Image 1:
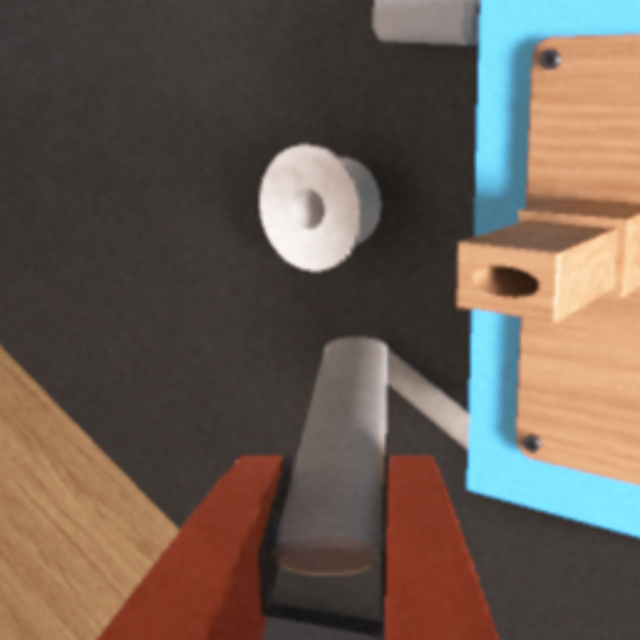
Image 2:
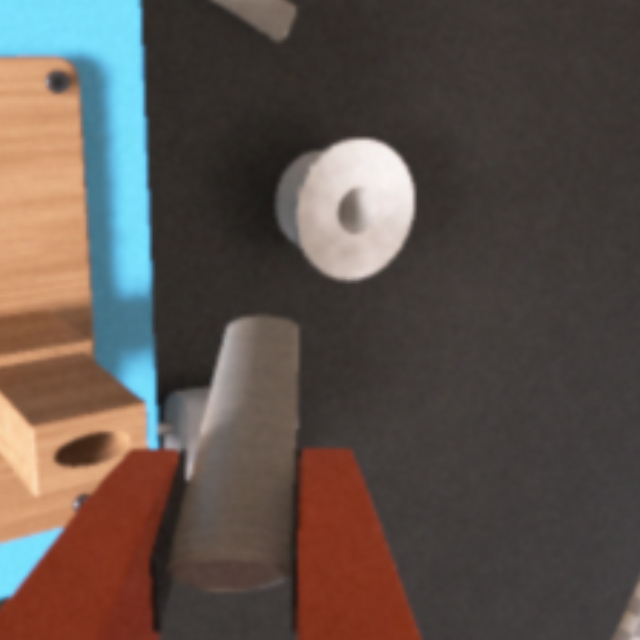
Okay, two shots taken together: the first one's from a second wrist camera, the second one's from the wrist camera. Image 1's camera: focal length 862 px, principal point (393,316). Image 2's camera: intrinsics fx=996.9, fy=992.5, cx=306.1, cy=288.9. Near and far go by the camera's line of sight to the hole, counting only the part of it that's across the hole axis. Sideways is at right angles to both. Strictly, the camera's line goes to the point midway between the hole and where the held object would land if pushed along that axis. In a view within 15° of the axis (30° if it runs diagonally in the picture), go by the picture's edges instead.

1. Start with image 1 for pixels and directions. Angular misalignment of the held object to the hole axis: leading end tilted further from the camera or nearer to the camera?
Further
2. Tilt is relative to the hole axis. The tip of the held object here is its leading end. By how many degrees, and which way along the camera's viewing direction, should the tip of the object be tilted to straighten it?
29° toward the camera
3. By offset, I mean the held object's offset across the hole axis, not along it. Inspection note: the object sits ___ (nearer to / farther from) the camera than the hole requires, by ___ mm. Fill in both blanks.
Farther from, 37 mm
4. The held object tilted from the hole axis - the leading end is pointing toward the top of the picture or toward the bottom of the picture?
Up
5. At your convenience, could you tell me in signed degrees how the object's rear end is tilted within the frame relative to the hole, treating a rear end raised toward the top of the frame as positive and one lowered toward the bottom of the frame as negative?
-15°
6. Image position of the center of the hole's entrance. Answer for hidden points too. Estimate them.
(505,281)
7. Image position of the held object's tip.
(356,347)
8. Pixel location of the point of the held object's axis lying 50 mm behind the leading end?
(343,442)
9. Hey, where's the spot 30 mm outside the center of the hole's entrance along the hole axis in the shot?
(427,316)
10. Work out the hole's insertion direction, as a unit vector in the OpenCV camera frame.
[0.53, -0.22, 0.82]
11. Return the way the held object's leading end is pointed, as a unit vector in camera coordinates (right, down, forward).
[0.00, -0.26, 0.97]
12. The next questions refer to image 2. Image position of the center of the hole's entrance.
(93,449)
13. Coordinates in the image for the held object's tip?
(263,328)
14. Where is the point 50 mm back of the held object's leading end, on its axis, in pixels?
(247,437)
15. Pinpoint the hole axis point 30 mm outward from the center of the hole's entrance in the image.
(163,519)
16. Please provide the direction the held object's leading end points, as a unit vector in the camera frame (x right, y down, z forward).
[0.00, -0.26, 0.97]
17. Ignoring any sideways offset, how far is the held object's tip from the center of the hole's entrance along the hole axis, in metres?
0.003 m
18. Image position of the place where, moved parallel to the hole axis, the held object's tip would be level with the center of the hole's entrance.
(254,323)
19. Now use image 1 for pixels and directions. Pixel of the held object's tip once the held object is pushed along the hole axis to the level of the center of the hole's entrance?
(364,343)
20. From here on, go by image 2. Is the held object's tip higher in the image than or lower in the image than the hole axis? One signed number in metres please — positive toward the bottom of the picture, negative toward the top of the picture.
-0.035
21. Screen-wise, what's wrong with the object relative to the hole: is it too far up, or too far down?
It's too far up on the screen.
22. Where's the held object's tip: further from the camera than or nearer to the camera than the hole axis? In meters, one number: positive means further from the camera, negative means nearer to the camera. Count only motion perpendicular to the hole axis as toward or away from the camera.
0.012
